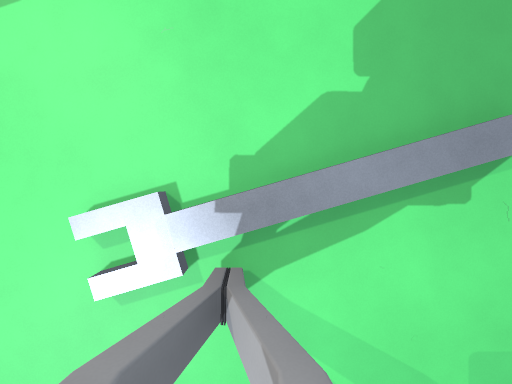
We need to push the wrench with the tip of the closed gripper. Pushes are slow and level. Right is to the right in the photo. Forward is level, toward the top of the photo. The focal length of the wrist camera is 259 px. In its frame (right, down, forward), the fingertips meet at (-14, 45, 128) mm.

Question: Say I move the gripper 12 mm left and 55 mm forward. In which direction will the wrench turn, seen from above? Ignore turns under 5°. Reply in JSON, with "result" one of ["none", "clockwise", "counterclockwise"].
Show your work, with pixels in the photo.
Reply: The push goes from (228, 282) to (203, 171).
In the photo, it goes mostly up.
The center of mass is at (288, 198).
The push's line passes left of the center of mass.
Pushing up, left of the center of mass, turns it clockwise.
Answer: {"result": "clockwise"}
